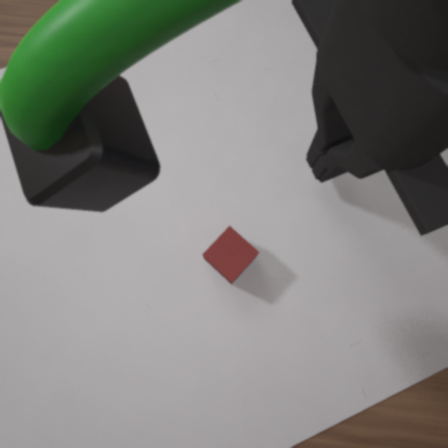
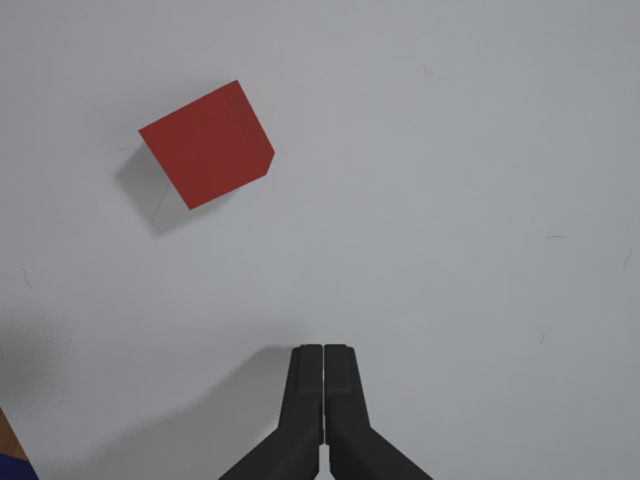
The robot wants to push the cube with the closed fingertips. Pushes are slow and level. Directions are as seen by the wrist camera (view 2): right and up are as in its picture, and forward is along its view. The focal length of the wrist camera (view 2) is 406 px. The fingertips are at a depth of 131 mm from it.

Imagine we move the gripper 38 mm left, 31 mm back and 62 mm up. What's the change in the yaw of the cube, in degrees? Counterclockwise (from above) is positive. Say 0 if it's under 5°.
-51
